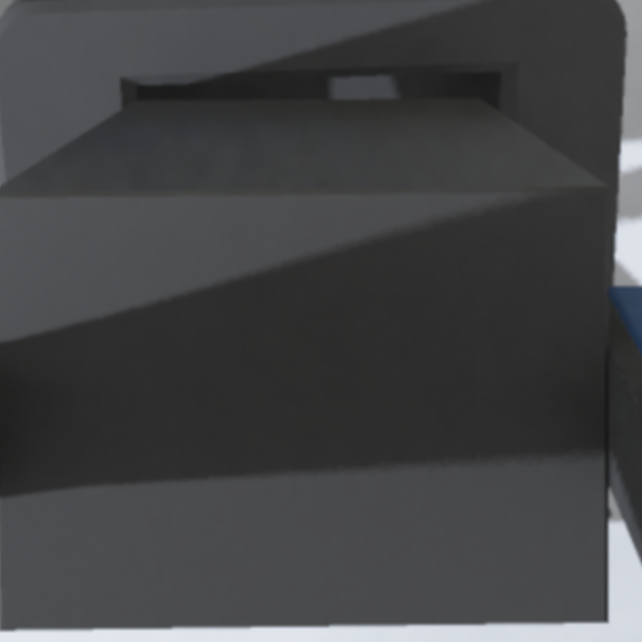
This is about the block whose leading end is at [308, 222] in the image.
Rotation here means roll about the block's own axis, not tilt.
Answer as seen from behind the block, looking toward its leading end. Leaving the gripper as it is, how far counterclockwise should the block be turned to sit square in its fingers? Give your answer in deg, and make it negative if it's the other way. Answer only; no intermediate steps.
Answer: 0
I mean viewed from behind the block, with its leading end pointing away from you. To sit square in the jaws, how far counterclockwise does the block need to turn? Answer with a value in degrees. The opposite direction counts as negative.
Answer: 0
